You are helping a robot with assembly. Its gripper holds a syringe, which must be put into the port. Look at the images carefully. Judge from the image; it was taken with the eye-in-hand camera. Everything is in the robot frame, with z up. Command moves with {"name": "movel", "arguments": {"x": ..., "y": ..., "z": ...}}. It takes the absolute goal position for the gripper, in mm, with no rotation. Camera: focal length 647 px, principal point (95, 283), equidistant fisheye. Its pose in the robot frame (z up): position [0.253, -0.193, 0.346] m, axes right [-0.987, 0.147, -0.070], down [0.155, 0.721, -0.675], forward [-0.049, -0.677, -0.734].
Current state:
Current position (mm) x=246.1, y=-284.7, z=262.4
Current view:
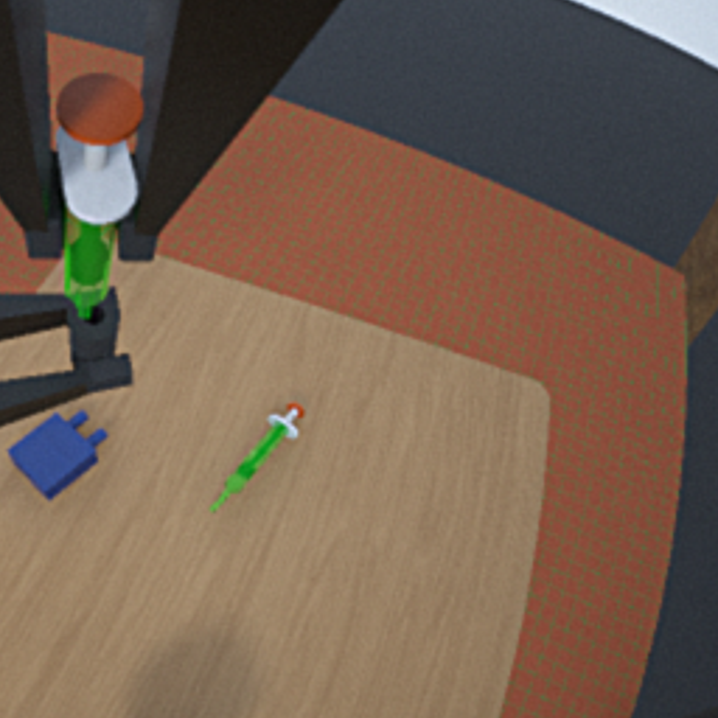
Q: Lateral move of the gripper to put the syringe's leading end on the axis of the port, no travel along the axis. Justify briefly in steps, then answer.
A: Now at x=246.1, y=-284.7, z=262.4
Move by x=-2.4, y=0.7, z=-0.3
x: 246.1 - 2.4 = 243.7
y: -284.7 + 0.7 = -284.0
z: 262.4 - 0.3 = 262.1
Answer: {"name": "movel", "arguments": {"x": 243.7, "y": -284.0, "z": 262.1}}
